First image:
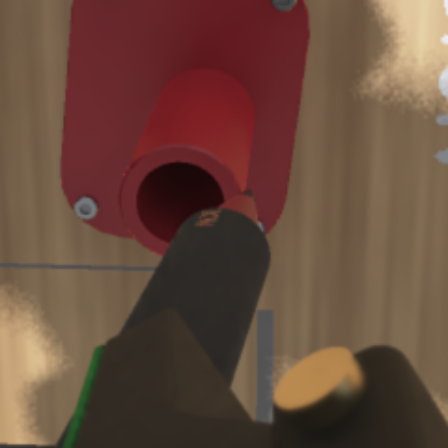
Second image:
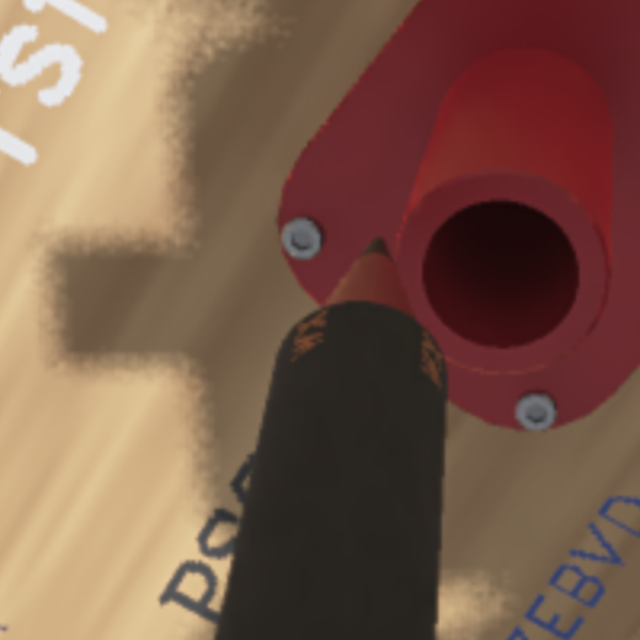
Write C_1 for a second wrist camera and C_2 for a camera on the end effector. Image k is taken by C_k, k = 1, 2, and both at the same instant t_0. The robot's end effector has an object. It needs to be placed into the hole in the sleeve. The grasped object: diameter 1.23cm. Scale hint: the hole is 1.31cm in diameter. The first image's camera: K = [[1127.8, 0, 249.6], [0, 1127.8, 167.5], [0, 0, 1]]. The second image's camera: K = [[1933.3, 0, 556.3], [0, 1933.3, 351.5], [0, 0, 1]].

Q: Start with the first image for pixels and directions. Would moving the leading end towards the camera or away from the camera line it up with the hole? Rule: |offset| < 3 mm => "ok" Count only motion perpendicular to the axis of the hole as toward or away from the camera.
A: away
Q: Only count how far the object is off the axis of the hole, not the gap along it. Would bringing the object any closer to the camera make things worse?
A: Yes
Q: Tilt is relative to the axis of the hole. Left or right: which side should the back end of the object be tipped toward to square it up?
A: Right
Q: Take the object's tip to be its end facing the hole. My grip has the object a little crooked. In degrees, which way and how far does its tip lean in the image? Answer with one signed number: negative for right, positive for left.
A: -6°
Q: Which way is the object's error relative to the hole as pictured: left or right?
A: Right
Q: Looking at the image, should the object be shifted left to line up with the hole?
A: Yes
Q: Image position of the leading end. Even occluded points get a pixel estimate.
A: (248, 193)
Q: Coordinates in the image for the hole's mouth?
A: (180, 203)
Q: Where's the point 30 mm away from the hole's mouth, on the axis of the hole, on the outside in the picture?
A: (154, 294)
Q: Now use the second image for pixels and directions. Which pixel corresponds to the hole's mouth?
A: (500, 275)
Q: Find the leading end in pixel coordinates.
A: (378, 244)
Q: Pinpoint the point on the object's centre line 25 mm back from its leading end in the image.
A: (359, 387)
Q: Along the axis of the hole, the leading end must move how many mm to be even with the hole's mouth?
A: 1.6 mm
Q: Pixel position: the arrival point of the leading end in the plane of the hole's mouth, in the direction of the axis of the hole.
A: (380, 238)
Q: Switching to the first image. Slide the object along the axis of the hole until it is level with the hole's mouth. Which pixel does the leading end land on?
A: (249, 189)
